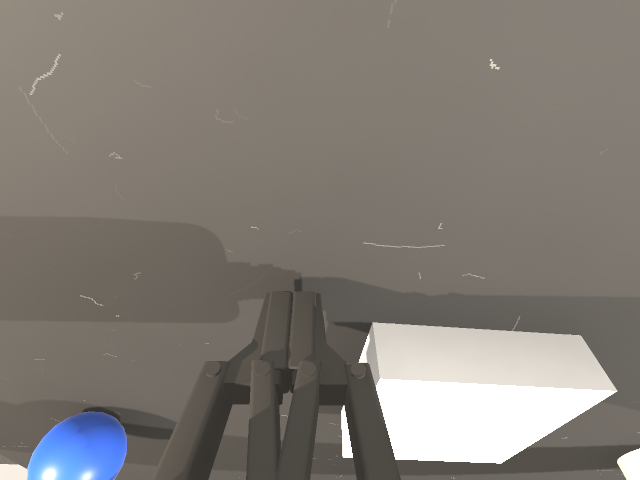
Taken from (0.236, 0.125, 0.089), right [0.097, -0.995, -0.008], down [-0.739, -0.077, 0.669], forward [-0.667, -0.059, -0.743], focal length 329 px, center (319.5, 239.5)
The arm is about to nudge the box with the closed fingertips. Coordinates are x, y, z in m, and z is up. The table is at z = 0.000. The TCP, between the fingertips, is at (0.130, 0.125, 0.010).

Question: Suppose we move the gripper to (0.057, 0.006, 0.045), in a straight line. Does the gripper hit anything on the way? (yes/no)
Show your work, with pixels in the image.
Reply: Path of the gripper's tip: (294, 305) to (529, 470)
Height above the table: 0.010 m to 0.045 m
After 0.028 m, a finger hits the box at (380, 378).
Answer: yes

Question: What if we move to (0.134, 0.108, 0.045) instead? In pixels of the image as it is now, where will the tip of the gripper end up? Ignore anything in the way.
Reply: (344, 392)

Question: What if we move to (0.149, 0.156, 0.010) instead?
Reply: (208, 266)

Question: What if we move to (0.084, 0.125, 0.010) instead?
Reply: (290, 361)
